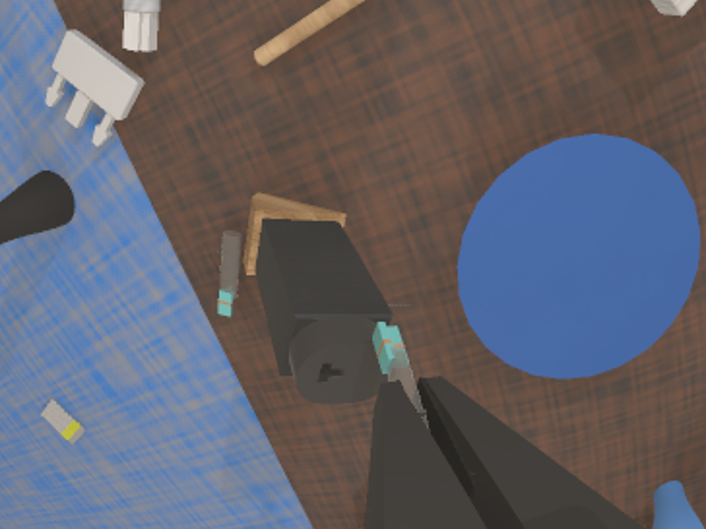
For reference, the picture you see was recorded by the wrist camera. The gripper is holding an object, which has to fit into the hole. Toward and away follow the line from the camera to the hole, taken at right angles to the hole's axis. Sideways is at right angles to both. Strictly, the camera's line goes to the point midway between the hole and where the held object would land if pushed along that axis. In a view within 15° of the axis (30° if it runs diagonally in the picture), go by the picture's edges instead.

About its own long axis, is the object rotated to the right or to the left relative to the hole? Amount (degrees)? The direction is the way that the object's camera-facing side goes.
Hard to tell from this view: somewhere between 21° left and 8° right. I'd look again from closer, or from another side.
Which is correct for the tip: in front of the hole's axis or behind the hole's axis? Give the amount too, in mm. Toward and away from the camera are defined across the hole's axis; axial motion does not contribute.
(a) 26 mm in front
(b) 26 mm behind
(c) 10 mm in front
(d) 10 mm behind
c
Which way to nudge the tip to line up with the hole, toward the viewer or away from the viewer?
Away
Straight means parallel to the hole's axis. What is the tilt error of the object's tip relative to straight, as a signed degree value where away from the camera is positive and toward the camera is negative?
-11°
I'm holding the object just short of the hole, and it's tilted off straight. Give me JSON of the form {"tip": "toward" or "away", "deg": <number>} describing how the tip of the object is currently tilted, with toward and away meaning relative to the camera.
{"tip": "toward", "deg": 11}
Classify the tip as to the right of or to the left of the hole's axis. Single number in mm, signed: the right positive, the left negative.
17
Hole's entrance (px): (331, 373)
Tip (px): (385, 328)
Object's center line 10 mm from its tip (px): (395, 360)
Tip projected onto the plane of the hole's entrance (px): (381, 321)
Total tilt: 13°
